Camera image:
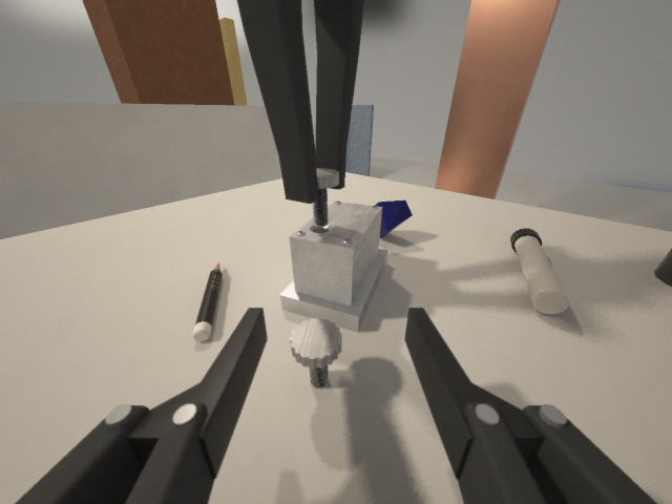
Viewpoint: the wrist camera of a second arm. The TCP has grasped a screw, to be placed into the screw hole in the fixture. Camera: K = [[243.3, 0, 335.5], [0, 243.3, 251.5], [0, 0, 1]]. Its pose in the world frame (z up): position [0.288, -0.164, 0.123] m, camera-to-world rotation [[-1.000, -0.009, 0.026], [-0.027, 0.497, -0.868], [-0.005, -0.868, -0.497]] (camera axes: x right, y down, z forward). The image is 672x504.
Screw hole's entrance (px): [320, 228]
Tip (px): [320, 224]
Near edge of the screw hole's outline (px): [321, 231]
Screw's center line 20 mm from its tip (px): [319, 194]
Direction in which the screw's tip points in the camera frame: [0.01, 0.87, 0.50]
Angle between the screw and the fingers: 0°
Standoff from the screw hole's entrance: 3 mm
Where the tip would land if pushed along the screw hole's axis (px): [321, 228]

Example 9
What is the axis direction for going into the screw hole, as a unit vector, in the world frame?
[0.00, 0.00, -1.00]

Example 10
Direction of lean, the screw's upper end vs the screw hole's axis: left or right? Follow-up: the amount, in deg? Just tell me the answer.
0°

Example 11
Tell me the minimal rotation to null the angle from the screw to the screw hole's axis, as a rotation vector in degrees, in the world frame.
[0, 0, 0]

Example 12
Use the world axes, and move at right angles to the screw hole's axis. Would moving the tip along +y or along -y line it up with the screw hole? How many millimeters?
0 mm
